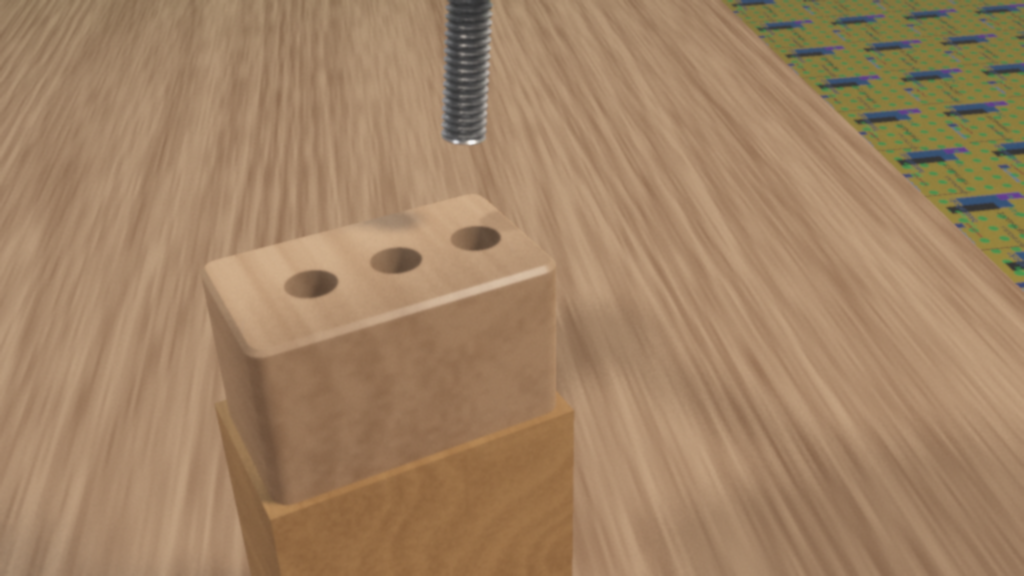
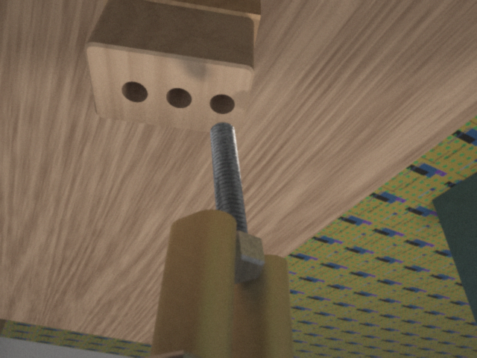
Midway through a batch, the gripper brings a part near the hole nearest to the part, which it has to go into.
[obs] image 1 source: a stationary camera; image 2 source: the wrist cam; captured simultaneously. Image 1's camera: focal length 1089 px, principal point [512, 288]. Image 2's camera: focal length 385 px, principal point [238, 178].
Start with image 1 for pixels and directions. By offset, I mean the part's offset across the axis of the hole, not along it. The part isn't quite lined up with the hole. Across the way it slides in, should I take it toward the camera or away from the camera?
toward

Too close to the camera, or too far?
Too far.

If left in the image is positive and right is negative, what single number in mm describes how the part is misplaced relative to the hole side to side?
+1.6 mm

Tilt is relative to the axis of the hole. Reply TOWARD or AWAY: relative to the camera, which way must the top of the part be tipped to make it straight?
TOWARD

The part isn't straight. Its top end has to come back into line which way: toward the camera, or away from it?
toward

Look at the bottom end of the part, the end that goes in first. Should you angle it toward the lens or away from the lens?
away

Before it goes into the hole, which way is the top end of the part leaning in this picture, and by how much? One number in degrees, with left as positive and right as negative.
-5.0°

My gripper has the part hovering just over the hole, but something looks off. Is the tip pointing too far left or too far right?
Too far left.
